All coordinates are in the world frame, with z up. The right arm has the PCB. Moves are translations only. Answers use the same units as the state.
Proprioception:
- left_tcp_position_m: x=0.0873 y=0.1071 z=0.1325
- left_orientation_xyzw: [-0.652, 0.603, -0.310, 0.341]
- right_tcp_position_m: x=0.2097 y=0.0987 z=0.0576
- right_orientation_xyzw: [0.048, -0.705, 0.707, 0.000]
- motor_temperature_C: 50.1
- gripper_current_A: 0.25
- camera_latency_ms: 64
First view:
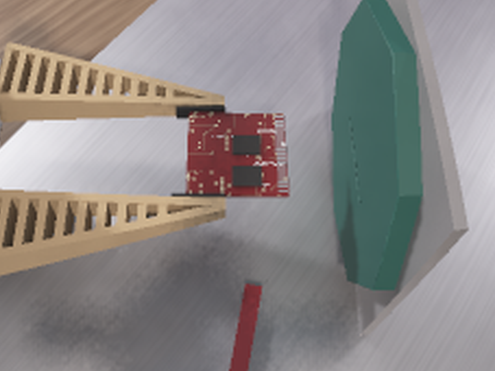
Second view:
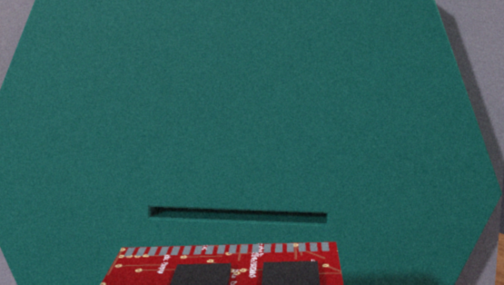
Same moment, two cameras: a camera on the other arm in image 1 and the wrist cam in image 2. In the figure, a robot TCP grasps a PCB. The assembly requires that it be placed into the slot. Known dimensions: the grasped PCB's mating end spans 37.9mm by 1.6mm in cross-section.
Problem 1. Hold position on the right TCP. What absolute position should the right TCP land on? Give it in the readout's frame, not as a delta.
x=0.2097 y=0.0987 z=0.0576
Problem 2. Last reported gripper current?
0.25 A
